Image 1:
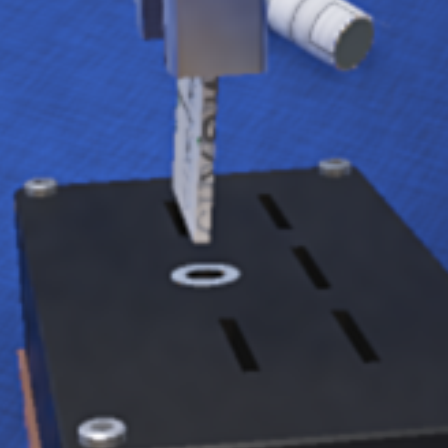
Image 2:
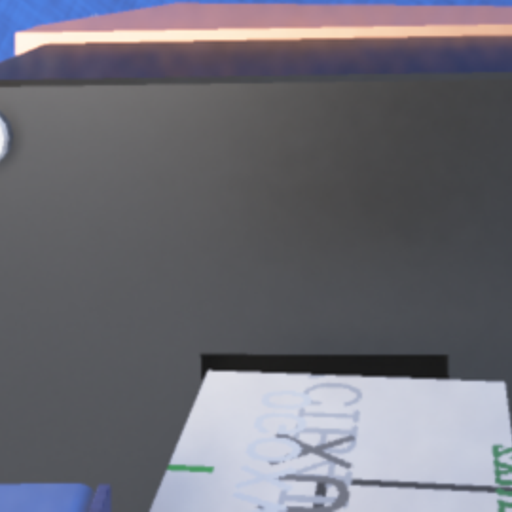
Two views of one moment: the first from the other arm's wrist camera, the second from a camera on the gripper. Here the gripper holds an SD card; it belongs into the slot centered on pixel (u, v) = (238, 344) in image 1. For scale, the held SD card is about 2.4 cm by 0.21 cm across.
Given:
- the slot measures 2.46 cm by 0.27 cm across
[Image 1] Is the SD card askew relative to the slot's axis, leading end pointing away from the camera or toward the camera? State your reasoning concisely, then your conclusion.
If it were straight, the SD card would be seen about 75° from end-on
It's seen about 71° from end-on
Its rear end leans 75 - 71 = 4° toward the camera, so its leading end points away from the camera
Final answer: away

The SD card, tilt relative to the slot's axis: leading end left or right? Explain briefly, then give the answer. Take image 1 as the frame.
Leading end at (190, 214)
10 mm back along its center line: (193, 147)
If it were straight, that would be at (188, 145)
The difference has a component of 5.8 px right
At about 6.98 px/mm, that's 5.8 / 6.98 = 0.8 mm
Its rear end leans asin(0.8 / 10) = 5° that way, so its leading end points left
Final answer: left

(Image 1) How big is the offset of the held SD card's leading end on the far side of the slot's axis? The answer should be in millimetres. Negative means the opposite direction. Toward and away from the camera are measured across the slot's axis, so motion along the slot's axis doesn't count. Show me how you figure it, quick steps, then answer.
Image 1: leading end at (190, 214), slot at (238, 344)
Image 2: leading end at (354, 387), slot at (323, 367)
Let g be the gap along the axis, d the offset away from image 1's camera, and s the offset to the right in image 1
s ≈ -6.7 mm
In image 1 it looks 18.8 mm out along the axis: 0.94 g + 0.33 d = 18.8
In image 2 it looks 2.5 mm across the axis (right is positive): 1.0 d - 0.06 s = 2.5
Solving: g = 19.3 mm, d = 2.1 mm
Final answer: 2.1
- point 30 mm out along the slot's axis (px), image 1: (234, 142)
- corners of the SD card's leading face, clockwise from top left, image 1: (172, 187), (186, 187), (208, 243), (193, 243)
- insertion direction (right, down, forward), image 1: [0.04, 0.88, 0.47]
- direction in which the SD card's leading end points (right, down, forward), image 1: [-0.04, 0.85, 0.53]
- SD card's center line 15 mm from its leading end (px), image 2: (338, 498)
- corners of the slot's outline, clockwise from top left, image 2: (200, 354), (448, 354), (449, 381), (201, 380)
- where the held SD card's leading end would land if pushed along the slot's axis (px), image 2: (353, 304)
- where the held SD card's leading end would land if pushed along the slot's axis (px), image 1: (193, 340)

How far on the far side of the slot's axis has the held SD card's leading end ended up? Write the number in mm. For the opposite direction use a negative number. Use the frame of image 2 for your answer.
-6.5

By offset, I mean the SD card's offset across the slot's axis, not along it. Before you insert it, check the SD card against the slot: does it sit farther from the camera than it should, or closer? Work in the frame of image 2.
Closer
